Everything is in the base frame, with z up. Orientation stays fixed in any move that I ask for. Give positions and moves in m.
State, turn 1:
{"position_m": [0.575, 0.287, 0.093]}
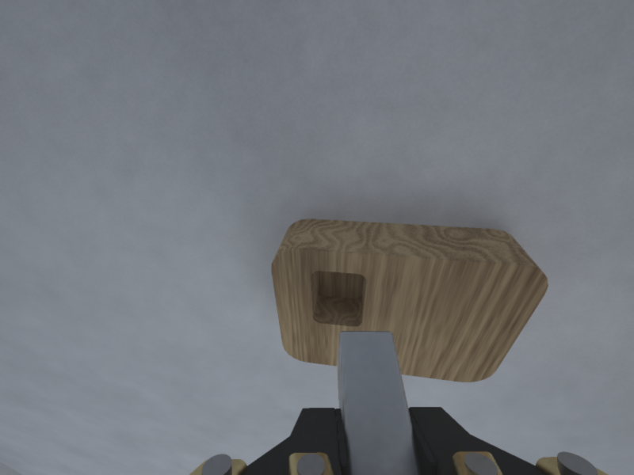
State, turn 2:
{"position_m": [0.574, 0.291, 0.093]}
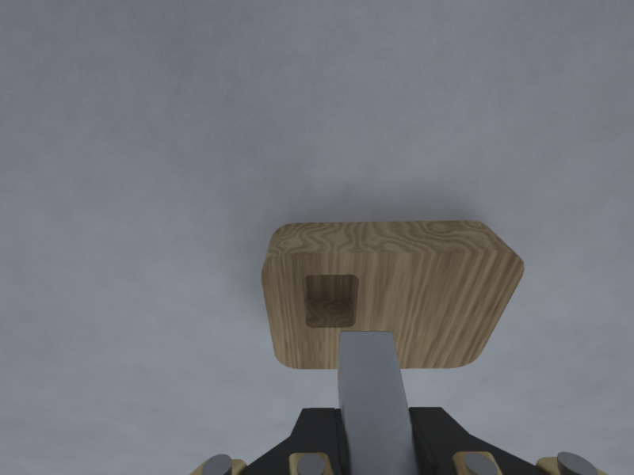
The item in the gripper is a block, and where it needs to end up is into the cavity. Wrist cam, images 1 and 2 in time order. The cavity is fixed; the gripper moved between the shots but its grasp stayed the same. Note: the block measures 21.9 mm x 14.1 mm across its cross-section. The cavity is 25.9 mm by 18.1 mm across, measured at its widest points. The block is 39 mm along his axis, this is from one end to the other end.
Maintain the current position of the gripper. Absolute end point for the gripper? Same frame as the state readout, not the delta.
[0.574, 0.291, 0.093]
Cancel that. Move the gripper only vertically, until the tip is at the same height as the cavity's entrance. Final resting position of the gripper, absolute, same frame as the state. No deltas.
[0.574, 0.291, 0.076]
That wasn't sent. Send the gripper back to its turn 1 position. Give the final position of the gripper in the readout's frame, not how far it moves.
[0.575, 0.287, 0.093]
